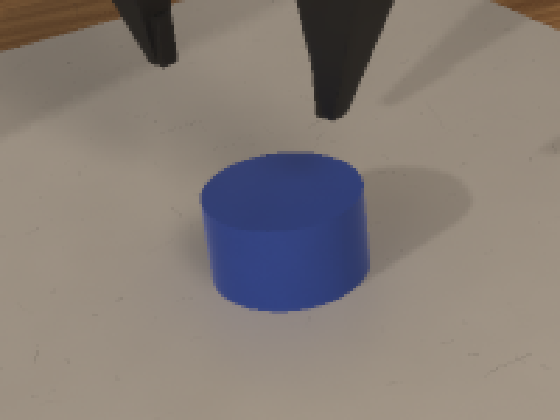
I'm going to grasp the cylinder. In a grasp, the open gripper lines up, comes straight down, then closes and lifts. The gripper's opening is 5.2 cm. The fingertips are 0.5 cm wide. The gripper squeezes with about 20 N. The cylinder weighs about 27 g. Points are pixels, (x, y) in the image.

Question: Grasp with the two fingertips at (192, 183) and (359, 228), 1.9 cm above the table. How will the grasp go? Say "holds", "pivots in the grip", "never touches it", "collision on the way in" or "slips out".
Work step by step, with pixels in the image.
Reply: Way in: clear.
The fingers overlap it by 0.4 cm from their tips.
Width at the pads: 4.0 cm
Once gripped, the pads press on it head-on.
Weight: about 27 g
Center of mass: (286, 229), 0.2 cm horizontally from the middle of where it's gripped
The pads can hold that.
Answer: holds
